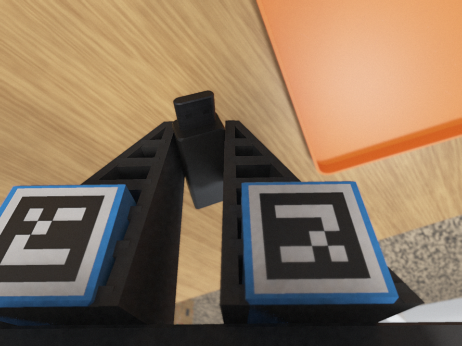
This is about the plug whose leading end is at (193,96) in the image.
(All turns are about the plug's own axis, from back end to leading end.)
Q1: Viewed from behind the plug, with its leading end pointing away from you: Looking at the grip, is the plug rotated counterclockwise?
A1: No
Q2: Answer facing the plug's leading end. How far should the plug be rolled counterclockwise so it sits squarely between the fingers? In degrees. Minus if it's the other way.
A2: -21
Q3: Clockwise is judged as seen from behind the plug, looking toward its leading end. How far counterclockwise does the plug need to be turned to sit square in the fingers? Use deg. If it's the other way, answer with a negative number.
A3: +21
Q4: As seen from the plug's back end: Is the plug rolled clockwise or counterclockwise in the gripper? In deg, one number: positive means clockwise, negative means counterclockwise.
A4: +21
